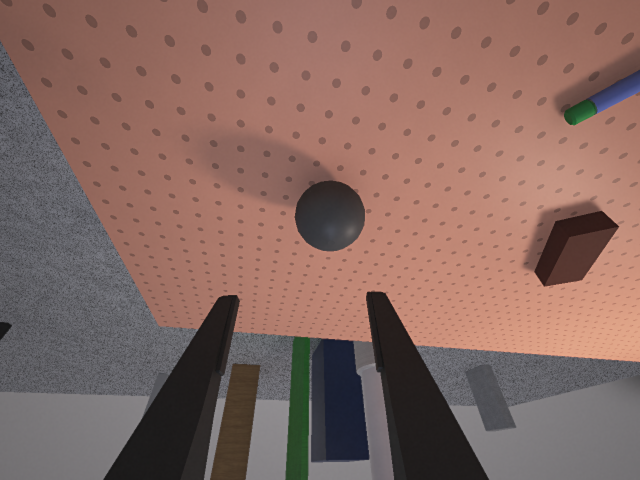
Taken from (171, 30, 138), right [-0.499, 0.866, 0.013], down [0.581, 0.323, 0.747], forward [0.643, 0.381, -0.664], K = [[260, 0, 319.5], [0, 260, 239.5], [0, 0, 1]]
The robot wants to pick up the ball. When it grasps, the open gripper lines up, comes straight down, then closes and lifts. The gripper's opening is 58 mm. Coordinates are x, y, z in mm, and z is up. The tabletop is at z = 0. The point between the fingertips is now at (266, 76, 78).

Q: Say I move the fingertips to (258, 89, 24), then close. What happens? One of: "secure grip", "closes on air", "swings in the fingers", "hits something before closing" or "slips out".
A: secure grip
